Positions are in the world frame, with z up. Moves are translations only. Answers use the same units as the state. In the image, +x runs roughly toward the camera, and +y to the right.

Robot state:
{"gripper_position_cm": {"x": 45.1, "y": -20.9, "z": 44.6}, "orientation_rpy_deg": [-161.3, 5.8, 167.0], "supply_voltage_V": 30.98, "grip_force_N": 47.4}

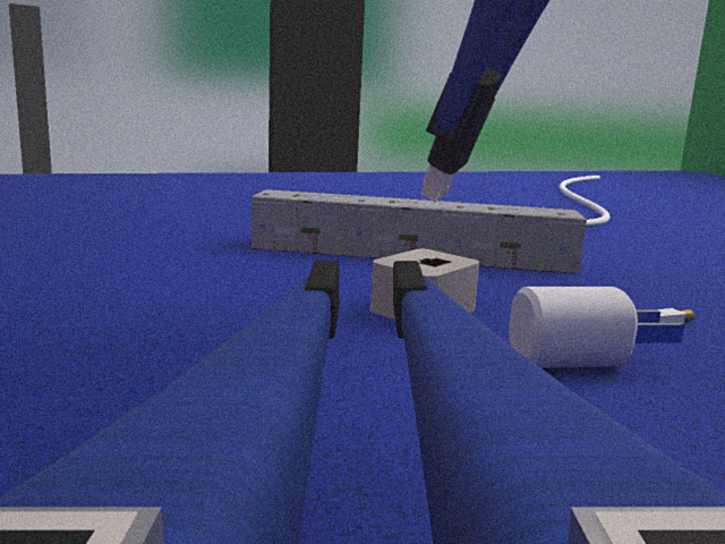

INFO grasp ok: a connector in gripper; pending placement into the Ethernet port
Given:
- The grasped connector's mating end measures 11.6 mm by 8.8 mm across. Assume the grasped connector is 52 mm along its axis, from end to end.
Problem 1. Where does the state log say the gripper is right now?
{"x": 45.1, "y": -20.9, "z": 44.6}
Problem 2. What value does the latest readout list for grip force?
47.4 N
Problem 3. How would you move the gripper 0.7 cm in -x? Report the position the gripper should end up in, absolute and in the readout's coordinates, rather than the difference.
{"x": 44.4, "y": -20.9, "z": 44.6}
